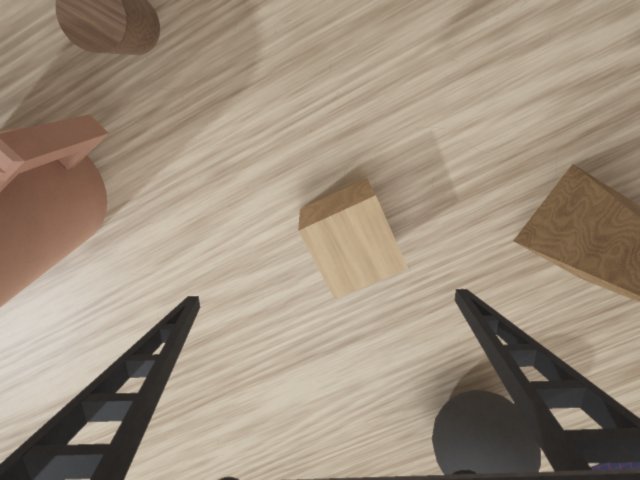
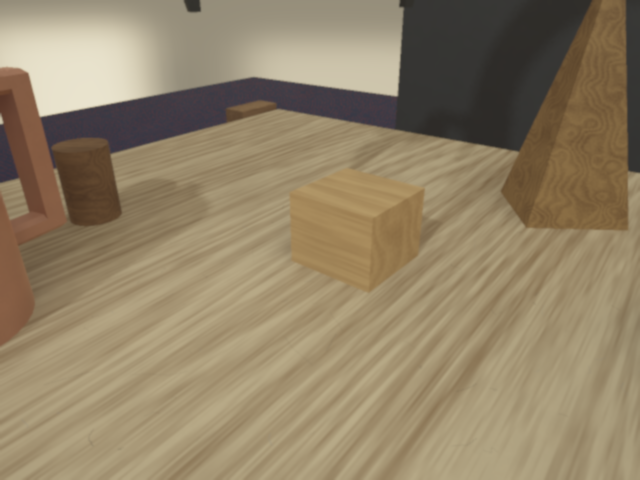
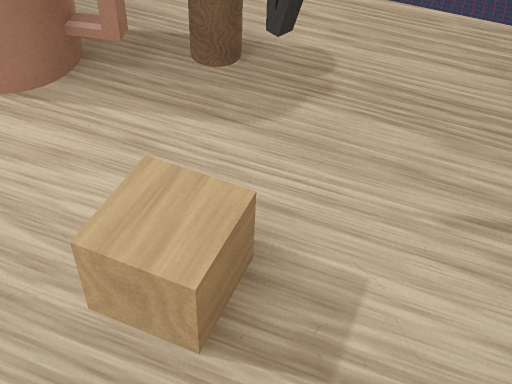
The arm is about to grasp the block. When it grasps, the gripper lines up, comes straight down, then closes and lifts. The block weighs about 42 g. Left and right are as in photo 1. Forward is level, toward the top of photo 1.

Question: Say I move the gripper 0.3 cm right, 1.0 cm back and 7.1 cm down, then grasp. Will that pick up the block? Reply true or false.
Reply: false
